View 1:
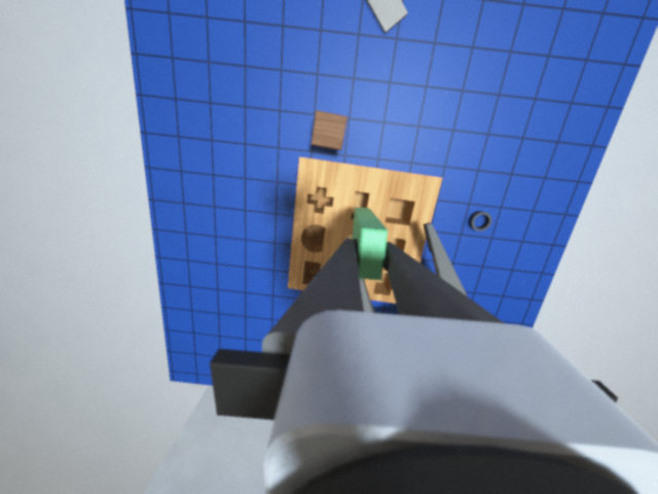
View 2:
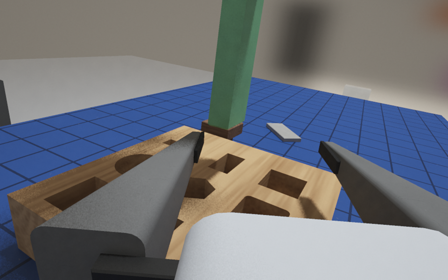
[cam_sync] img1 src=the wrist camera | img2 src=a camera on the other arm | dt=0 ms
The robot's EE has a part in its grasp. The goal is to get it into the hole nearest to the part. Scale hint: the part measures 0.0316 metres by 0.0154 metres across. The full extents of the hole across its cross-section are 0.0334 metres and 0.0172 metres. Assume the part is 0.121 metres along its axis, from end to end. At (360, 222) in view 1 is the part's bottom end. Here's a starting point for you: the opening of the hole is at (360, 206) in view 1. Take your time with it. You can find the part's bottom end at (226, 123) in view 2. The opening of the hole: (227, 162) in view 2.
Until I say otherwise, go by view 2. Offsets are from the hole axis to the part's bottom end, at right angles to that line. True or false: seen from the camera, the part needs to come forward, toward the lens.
False

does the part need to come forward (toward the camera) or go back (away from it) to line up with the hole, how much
back, 10.3 mm

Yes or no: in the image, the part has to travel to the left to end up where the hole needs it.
No

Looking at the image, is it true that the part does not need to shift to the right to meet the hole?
No

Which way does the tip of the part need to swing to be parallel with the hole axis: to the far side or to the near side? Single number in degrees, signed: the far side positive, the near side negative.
3.7
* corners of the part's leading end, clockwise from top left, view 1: (355, 208), (368, 209), (365, 236), (353, 235)
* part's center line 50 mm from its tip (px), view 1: (364, 231)
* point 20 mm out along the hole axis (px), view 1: (361, 209)
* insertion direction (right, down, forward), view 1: [0.04, -0.31, 0.95]
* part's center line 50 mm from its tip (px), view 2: (237, 52)
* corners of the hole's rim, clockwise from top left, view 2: (207, 166), (227, 153), (245, 159), (227, 174)
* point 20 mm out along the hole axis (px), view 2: (230, 140)
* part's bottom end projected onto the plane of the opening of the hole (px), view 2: (221, 167)
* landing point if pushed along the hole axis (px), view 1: (358, 215)

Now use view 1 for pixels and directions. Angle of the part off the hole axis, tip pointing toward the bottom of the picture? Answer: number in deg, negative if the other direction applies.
3.6

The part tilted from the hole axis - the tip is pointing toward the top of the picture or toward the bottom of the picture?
down
